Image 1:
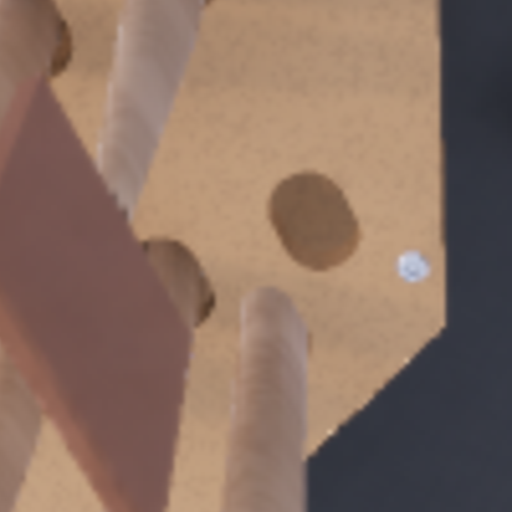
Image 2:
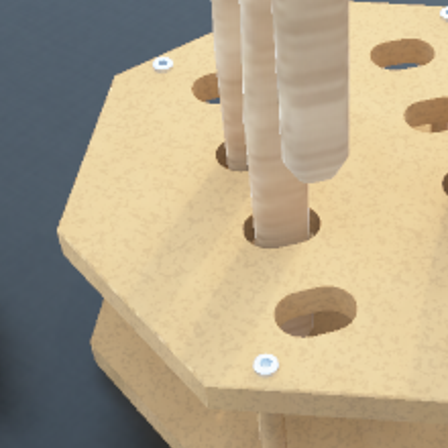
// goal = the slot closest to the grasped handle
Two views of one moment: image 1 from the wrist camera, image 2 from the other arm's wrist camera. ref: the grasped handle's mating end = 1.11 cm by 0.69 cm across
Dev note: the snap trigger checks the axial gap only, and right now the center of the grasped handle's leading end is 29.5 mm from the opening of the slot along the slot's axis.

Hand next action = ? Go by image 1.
Shift the grasped handle 4.5 mm right. Then guide it straight in.
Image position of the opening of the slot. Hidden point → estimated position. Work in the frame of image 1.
(314, 221)
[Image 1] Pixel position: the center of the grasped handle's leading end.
(276, 310)
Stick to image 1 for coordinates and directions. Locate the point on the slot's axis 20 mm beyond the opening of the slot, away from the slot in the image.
(311, 280)
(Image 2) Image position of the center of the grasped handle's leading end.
(316, 173)
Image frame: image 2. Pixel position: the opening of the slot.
(315, 311)
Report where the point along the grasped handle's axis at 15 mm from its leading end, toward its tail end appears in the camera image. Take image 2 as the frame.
(314, 100)
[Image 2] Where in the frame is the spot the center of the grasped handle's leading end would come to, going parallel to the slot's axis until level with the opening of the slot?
(320, 293)
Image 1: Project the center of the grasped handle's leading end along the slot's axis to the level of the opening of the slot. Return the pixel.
(282, 220)
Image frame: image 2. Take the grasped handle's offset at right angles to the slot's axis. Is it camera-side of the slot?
No.
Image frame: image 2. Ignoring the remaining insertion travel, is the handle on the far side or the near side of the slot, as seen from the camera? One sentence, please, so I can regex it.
It is on the far side.
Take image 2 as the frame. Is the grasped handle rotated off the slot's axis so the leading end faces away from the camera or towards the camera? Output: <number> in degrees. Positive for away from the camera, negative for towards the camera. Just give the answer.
0.2
